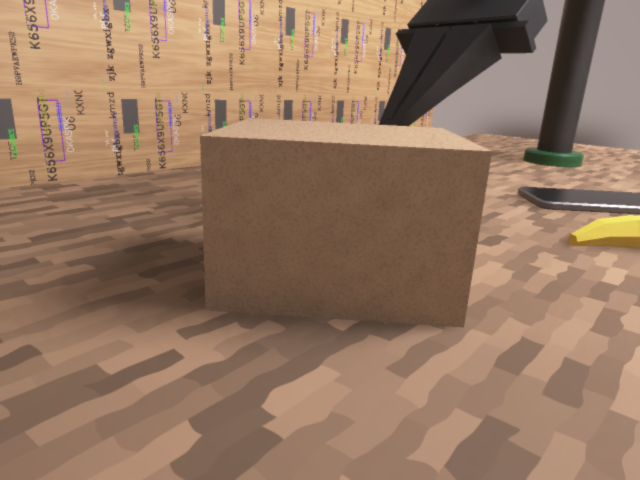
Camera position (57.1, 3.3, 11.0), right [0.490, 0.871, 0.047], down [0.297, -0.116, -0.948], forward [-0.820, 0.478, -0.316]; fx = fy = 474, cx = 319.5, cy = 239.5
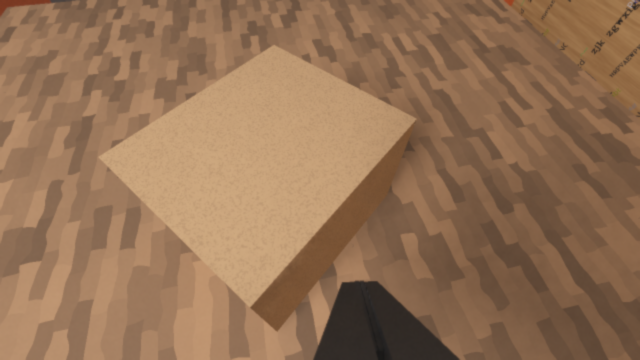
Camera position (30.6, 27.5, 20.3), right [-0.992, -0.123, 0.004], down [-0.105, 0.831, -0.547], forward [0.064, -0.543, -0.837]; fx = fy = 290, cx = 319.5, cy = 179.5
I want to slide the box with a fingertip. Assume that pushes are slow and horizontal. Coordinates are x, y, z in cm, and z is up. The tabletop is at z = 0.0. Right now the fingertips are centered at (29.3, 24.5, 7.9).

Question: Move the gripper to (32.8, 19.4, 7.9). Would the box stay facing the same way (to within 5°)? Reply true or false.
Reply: true

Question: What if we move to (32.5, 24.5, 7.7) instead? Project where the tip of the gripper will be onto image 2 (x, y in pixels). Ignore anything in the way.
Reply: (282, 279)

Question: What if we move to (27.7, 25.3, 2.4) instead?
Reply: (374, 328)

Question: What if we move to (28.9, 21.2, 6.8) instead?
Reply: (367, 224)

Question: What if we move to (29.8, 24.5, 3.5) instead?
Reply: (340, 305)
